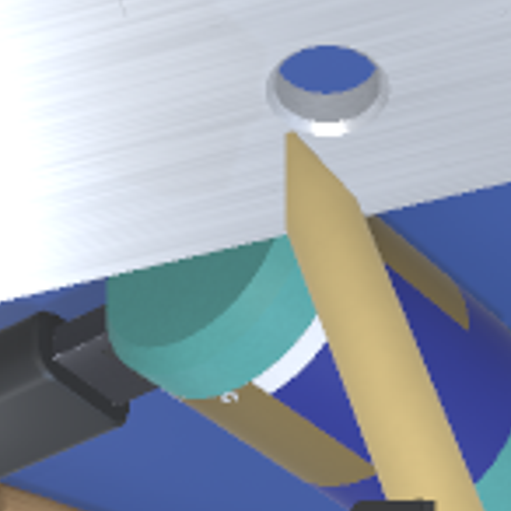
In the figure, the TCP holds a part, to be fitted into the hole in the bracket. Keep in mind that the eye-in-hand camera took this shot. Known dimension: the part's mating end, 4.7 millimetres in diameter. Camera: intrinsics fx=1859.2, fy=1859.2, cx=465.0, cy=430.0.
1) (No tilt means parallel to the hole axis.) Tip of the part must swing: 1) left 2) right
2

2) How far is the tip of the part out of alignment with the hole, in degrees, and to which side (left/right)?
15 degrees, left

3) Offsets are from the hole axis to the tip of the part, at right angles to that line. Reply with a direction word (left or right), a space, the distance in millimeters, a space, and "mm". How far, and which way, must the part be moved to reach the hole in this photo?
right 2.4 mm

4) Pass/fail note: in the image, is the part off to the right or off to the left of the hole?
Off to the left

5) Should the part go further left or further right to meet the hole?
right
